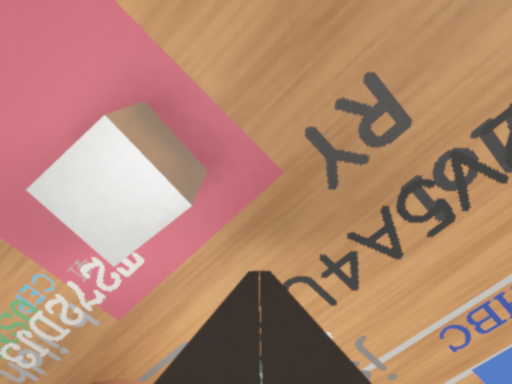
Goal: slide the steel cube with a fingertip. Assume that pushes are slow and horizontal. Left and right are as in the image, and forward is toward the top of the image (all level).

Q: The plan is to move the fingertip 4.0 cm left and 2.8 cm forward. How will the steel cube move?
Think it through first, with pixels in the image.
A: The push goes from [259, 283] to [135, 210].
In the image, it goes mostly left.
The center of mass is at [130, 178]. Projected to the push's height, it's at [123, 184].
The push's line passes below the center of mass.
Pushing left, below the center of mass, turns it clockwise.
Answer: It slides, and turns clockwise by about 20° (seen from above).

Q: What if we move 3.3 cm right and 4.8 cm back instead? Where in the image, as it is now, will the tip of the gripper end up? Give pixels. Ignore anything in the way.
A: [339, 381]

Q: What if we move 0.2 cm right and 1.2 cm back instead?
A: [264, 309]

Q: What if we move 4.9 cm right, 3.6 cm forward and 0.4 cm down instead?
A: [409, 183]

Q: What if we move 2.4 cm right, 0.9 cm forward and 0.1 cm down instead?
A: [328, 261]

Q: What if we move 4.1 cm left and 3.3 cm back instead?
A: [154, 352]
